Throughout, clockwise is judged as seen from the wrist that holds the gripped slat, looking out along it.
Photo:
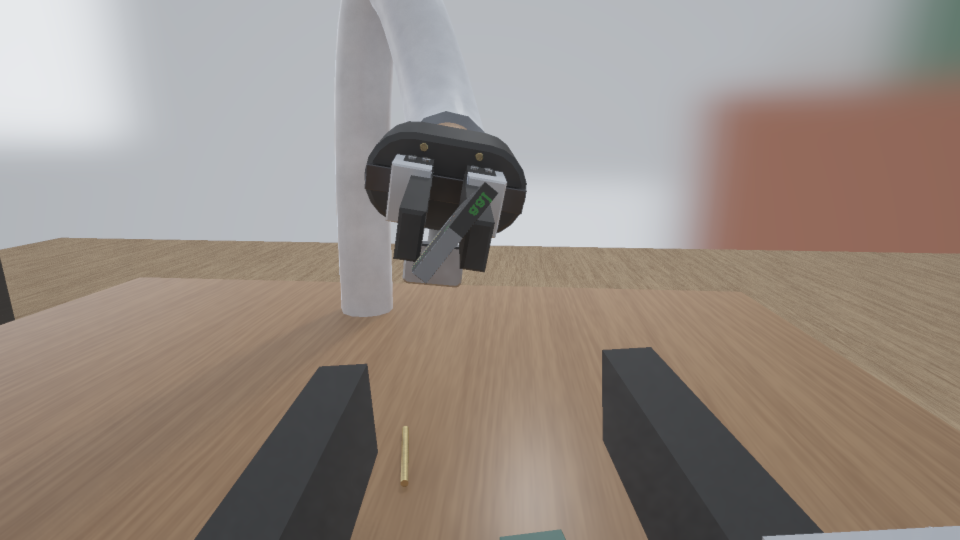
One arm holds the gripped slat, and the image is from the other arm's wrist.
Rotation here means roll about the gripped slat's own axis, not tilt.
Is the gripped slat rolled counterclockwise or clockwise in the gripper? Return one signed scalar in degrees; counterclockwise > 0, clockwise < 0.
30

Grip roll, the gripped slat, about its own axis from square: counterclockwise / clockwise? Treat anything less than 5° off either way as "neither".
Counterclockwise
